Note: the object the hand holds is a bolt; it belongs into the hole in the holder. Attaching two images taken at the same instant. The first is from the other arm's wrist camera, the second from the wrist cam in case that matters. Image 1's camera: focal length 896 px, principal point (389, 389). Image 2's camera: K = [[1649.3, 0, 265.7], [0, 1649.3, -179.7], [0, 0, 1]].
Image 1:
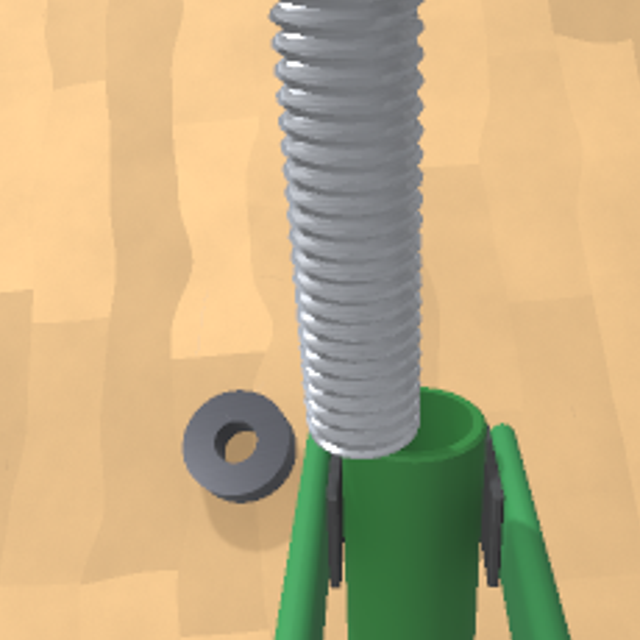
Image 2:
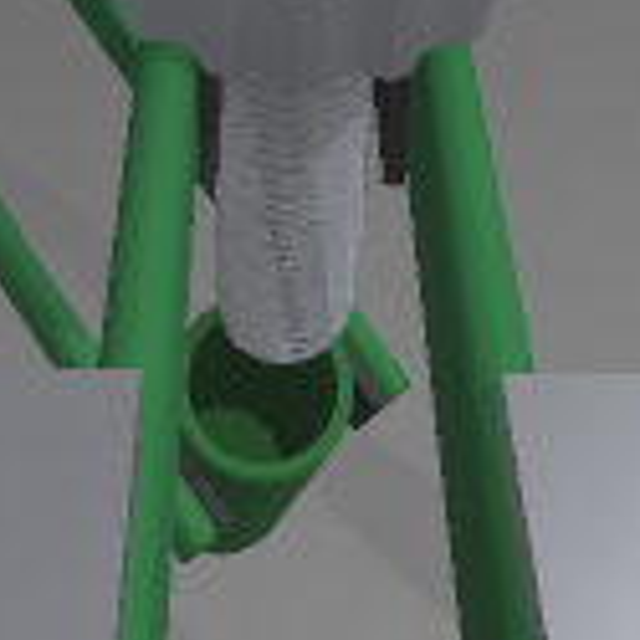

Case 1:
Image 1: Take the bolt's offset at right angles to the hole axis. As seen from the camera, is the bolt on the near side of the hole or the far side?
near
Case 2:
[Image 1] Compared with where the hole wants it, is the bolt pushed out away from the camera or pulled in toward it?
Pulled in
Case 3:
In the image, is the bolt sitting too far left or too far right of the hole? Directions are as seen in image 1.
Left
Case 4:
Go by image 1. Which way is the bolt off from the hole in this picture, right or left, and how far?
Left, 5.3 mm
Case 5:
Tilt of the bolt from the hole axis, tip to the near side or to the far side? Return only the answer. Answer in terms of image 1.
Far side
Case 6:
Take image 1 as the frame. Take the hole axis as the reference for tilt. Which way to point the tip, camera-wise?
Toward the camera.
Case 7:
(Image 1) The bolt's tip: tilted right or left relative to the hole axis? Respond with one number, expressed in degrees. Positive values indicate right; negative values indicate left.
+1
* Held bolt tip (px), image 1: (363, 424)
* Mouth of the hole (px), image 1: (413, 419)
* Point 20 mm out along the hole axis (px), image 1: (415, 244)
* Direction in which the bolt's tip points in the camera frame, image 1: [0.01, 0.79, 0.62]
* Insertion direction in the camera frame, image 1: [0.00, 0.88, 0.48]
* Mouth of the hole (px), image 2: (263, 383)
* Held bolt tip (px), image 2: (283, 300)
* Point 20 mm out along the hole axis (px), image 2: (289, 327)
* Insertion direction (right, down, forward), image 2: [-0.10, 0.51, 0.85]
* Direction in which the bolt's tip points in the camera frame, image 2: [-0.01, 0.63, 0.78]
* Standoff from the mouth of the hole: 2.1 mm
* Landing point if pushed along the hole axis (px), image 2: (281, 306)
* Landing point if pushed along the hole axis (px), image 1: (364, 440)
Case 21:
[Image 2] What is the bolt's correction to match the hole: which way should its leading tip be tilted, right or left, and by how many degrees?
Left, 5 degrees
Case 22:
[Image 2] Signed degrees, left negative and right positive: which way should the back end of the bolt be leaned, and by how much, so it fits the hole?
+5°
